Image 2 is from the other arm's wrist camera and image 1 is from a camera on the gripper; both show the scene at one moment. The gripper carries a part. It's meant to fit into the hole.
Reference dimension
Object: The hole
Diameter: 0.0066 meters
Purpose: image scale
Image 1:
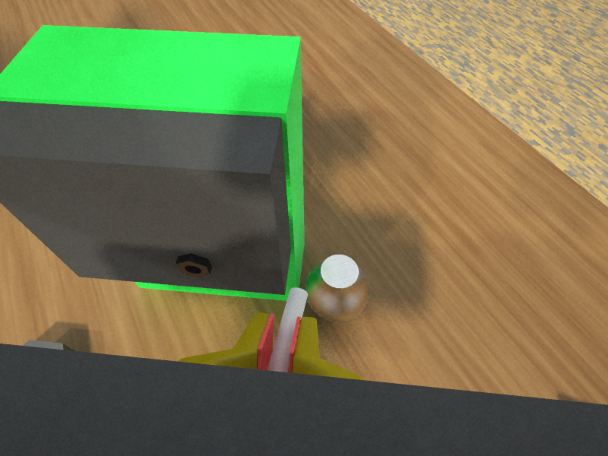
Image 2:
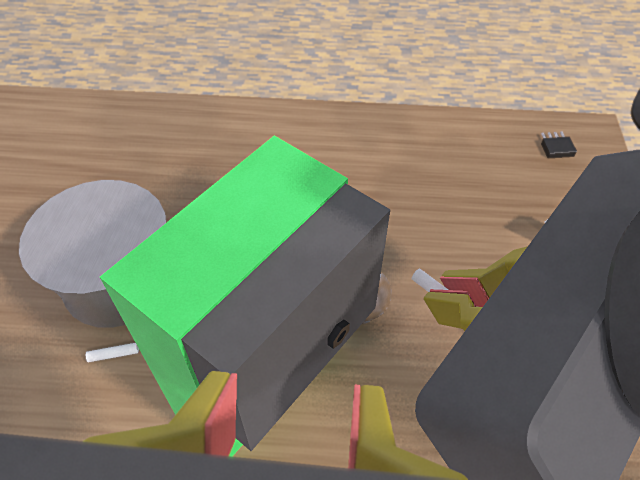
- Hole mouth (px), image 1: (193, 269)
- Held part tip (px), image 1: (298, 292)
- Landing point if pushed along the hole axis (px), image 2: (397, 262)
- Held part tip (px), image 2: (416, 274)
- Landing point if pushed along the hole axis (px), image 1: (302, 265)
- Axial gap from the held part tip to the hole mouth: 10.5 mm
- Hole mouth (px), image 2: (341, 336)
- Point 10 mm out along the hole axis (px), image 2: (359, 348)

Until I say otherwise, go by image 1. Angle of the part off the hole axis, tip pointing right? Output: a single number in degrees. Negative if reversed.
8

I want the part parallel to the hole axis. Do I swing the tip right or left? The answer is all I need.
Left
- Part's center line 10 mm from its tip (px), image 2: (432, 286)

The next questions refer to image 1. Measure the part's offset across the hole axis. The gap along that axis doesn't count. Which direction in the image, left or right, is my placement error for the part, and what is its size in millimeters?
Right, 39.1 mm

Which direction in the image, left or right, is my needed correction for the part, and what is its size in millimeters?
Left, 39.1 mm

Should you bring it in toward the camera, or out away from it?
Out away from it

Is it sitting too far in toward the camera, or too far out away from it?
Too far in toward the camera
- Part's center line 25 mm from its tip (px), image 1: (279, 363)
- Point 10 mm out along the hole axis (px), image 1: (186, 293)

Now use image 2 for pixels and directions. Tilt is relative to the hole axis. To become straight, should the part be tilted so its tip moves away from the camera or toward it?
It should be tilted so its tip moves toward the camera.
